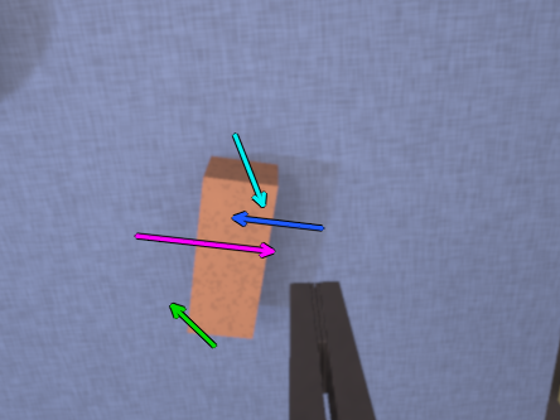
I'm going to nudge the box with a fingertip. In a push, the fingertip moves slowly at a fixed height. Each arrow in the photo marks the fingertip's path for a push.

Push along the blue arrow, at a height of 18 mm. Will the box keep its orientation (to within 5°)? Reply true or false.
false
